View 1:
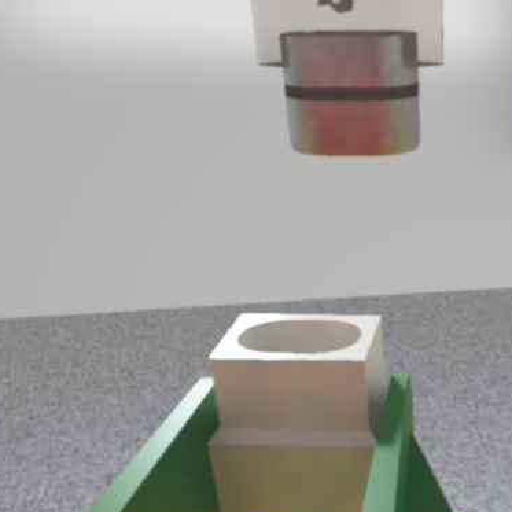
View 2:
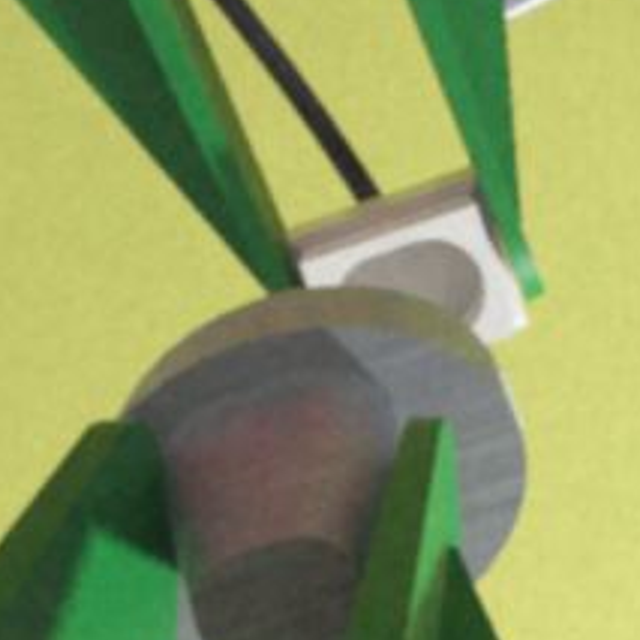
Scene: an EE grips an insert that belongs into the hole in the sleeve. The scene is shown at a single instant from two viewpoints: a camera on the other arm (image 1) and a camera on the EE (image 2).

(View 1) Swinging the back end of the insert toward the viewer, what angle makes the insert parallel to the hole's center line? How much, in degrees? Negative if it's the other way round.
0

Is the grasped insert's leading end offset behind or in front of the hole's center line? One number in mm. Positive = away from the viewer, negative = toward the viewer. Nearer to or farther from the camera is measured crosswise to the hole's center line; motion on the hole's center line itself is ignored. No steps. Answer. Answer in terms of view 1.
-2.4

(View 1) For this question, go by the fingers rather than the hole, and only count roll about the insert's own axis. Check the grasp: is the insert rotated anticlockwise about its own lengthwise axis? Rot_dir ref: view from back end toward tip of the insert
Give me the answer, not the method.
Yes

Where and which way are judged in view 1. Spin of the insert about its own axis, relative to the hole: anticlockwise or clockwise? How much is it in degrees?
0 degrees

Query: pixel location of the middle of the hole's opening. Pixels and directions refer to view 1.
[299, 335]

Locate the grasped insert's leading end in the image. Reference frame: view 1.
[356, 147]

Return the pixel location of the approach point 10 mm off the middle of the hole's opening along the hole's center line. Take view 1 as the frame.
[291, 258]

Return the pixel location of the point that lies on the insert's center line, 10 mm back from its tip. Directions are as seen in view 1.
[349, 49]

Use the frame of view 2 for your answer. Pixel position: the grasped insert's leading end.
[320, 369]

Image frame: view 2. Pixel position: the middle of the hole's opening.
[410, 299]

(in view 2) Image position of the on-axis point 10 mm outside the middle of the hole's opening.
[413, 316]

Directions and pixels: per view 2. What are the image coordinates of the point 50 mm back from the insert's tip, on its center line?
[298, 531]

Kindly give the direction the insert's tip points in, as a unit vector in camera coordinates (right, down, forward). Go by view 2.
[-0.13, -0.28, 0.95]

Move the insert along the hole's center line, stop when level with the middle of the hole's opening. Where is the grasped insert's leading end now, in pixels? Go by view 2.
[327, 323]

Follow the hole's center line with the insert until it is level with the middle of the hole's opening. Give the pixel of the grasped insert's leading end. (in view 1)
[369, 338]
